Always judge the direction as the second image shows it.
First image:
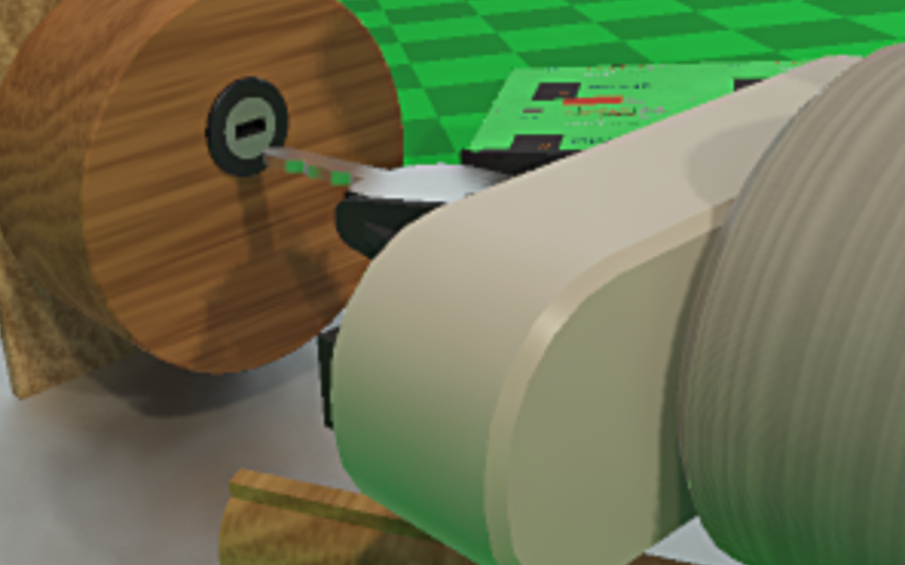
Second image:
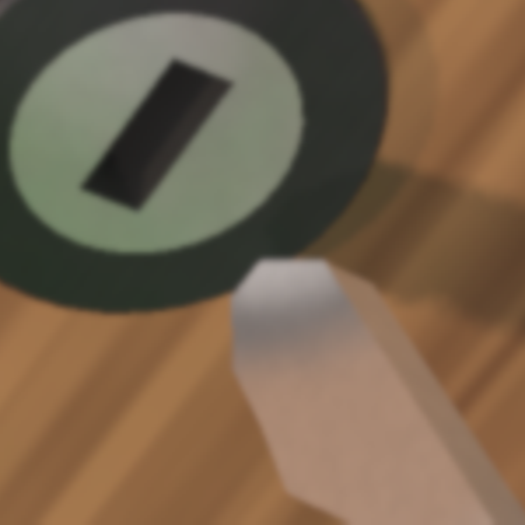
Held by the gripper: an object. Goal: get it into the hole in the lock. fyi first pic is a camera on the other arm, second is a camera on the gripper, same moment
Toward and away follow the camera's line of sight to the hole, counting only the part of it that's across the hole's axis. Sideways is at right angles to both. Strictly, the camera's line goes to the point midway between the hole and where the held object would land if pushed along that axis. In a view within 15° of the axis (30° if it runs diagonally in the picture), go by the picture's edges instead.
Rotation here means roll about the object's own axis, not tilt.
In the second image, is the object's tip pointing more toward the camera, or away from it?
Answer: away
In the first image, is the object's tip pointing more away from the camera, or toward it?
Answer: away
